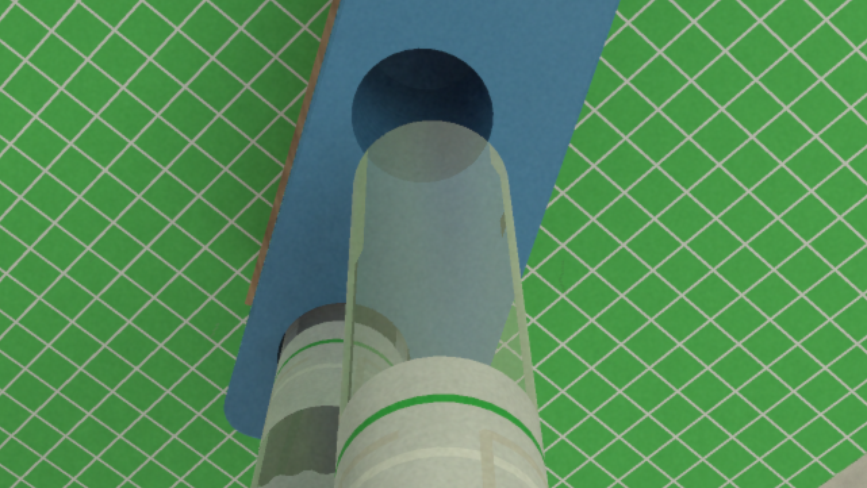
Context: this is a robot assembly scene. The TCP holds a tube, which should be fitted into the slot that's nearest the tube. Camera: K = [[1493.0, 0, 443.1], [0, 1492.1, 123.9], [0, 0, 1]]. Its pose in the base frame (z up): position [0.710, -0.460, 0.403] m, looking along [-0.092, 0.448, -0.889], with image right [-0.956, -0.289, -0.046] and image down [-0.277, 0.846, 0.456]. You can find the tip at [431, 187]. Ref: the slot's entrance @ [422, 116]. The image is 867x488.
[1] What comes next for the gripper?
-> Tilt the tube's rear end 8° towards the camera, pivoting on its tip. Move the tube 2.1 mm left and 1.4 mm away from the camera. Then guide it straight in.
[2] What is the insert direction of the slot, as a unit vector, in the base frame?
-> [0.00, 0.14, -0.99]
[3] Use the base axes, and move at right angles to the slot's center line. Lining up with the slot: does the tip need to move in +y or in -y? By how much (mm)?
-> +y, 1.9 mm
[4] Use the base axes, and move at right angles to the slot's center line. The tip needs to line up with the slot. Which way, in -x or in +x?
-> +x
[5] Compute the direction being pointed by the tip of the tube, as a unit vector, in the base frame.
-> [0.07, 0.02, -1.00]
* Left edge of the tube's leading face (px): [361, 185]
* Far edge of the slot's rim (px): [419, 182]
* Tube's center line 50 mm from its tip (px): [437, 367]
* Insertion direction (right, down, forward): [0.00, -0.33, 0.94]
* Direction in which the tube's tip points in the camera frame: [-0.02, -0.45, 0.89]
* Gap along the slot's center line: 39.9 mm
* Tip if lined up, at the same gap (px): [418, 194]
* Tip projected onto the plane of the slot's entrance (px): [433, 109]
